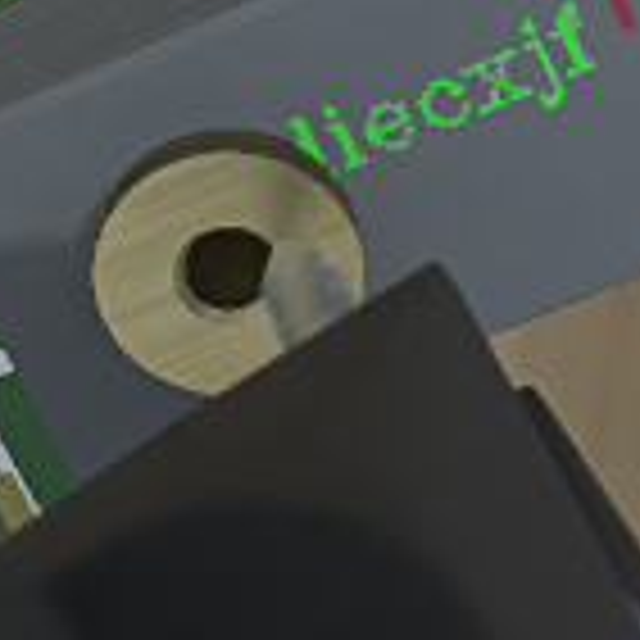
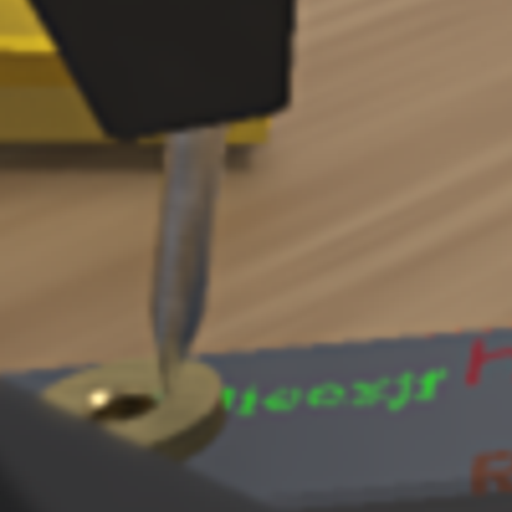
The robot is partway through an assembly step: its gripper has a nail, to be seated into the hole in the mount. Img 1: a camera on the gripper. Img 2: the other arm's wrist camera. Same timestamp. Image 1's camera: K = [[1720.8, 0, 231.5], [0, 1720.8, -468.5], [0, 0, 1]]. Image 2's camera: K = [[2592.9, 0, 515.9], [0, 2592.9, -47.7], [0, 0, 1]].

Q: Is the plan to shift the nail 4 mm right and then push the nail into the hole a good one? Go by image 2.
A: Not yet. That move goes the wrong way. Tilt the nail's rear end 16° left and 5° closer to the camera, pivoting on its leading end. Shift the nail 4 mm left. Then slide it straight in.
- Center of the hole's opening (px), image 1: [228, 275]
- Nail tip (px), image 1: [279, 245]
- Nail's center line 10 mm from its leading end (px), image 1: [310, 305]
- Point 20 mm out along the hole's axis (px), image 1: [227, 508]
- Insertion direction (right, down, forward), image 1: [0.00, -0.19, 0.98]
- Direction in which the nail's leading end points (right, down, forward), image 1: [-0.15, 0.06, 0.99]
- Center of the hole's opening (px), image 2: [122, 403]
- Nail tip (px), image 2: [167, 392]
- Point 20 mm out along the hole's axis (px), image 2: [80, 193]
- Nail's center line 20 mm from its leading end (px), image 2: [192, 171]
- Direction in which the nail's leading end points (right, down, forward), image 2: [-0.13, 0.98, 0.16]
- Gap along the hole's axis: 0 mm
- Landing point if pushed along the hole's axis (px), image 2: [168, 395]
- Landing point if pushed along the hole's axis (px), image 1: [279, 242]
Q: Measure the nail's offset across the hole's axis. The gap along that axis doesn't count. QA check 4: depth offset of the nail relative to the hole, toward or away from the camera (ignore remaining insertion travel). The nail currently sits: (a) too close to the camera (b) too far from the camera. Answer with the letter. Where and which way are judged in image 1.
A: a
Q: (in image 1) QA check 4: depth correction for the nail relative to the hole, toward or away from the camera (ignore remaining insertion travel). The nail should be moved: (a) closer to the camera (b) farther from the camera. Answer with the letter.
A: b
